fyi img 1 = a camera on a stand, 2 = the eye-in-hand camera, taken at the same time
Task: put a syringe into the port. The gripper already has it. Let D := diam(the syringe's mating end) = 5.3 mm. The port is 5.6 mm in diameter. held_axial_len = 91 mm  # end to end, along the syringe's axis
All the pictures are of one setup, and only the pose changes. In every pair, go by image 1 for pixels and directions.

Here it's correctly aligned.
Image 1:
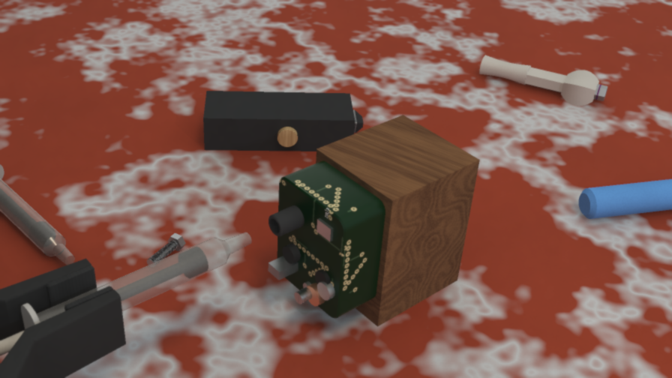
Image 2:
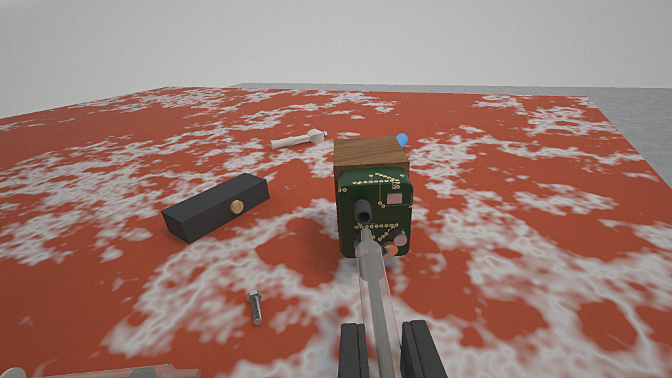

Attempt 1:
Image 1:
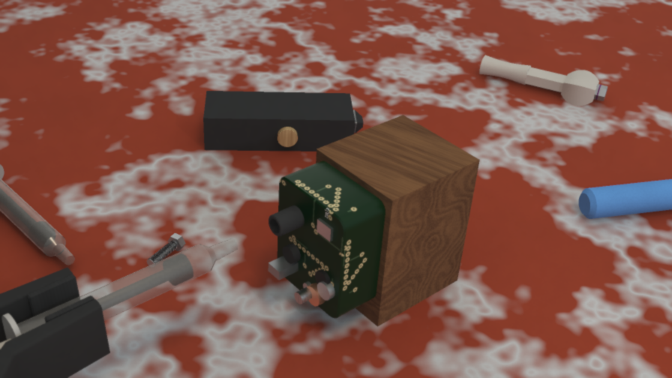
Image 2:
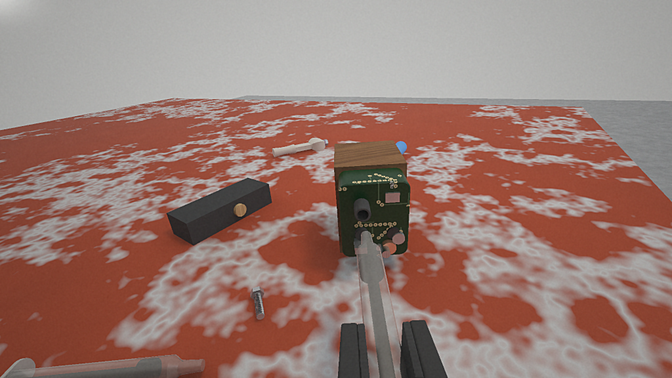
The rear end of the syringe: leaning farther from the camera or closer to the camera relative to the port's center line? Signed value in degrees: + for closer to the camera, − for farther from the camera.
0
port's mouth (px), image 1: (274, 226)
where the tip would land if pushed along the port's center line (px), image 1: (274, 226)

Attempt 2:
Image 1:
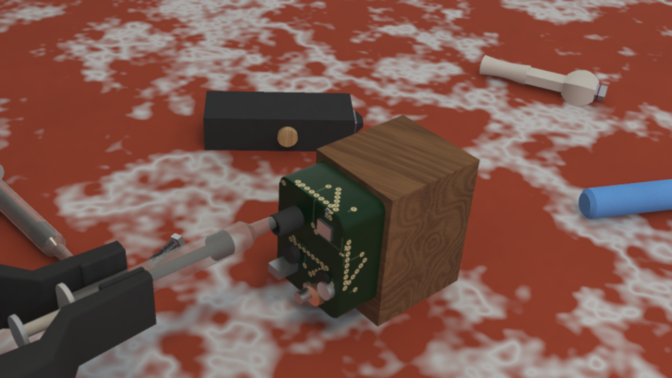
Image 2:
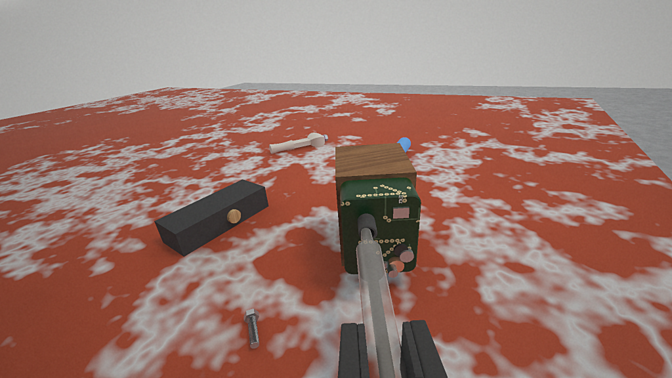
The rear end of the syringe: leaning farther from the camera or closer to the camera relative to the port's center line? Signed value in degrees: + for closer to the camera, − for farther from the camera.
0
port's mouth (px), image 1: (274, 226)
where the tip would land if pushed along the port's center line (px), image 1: (272, 222)

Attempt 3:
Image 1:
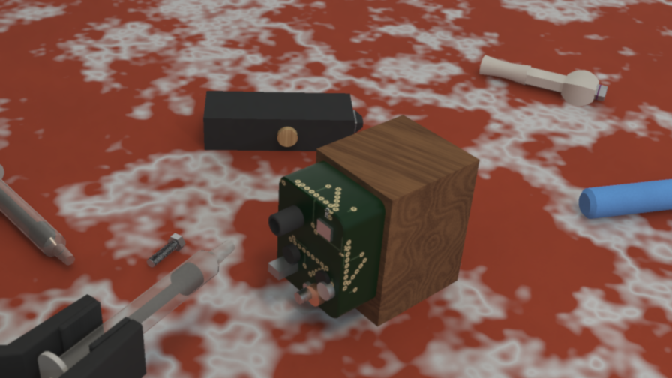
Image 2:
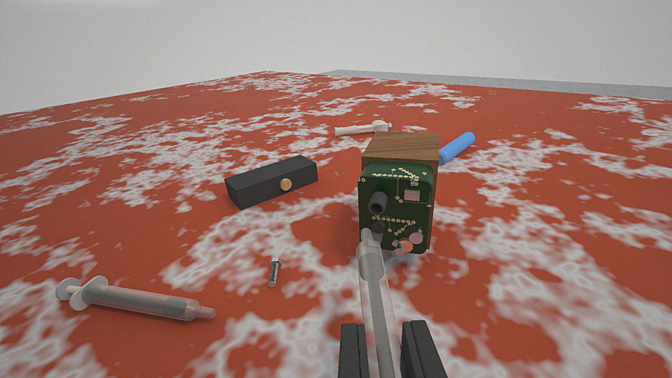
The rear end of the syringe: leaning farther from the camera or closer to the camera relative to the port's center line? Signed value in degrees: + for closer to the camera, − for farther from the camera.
13
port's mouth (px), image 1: (274, 226)
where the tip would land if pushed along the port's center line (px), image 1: (272, 226)
